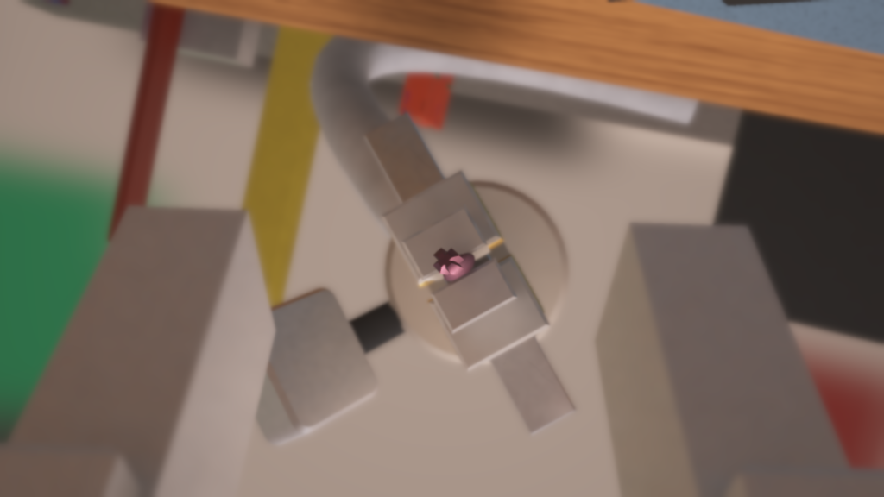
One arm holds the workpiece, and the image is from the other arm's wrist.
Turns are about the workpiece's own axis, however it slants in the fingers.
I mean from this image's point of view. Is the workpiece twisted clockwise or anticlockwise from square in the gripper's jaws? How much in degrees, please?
Anticlockwise, 14.0 degrees

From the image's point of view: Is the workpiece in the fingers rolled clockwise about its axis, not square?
No

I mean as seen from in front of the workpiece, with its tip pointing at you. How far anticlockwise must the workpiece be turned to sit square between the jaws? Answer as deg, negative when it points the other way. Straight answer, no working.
-14.0
